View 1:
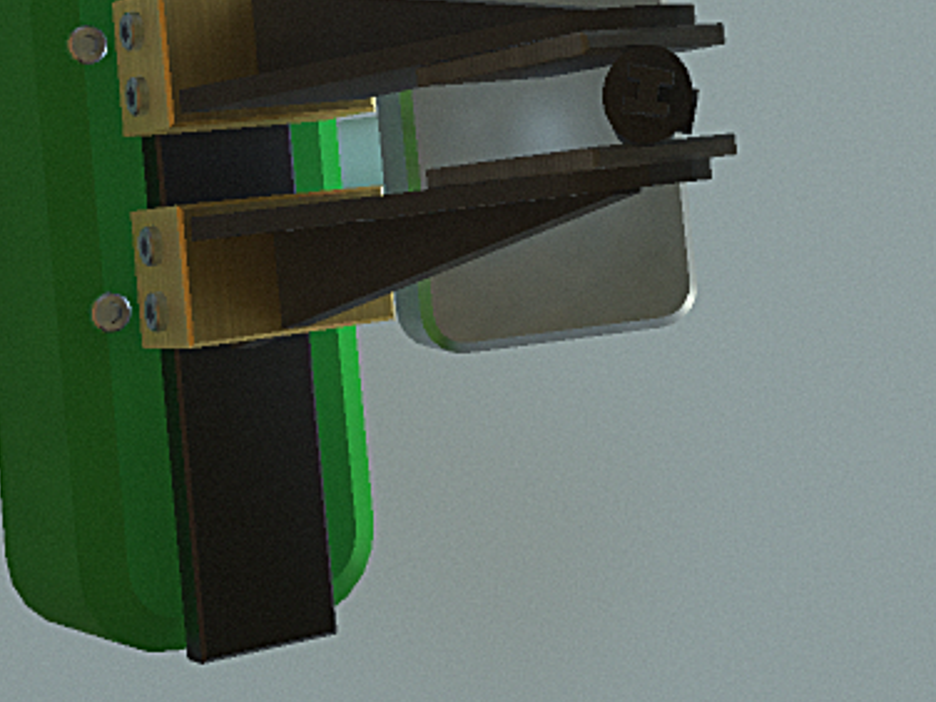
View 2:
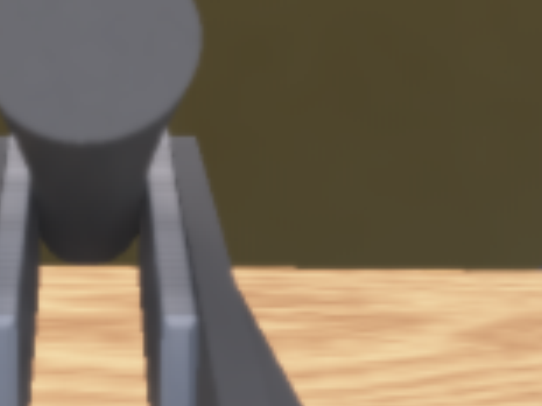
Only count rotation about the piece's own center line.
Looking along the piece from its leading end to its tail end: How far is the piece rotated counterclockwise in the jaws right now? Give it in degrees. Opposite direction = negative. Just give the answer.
-16
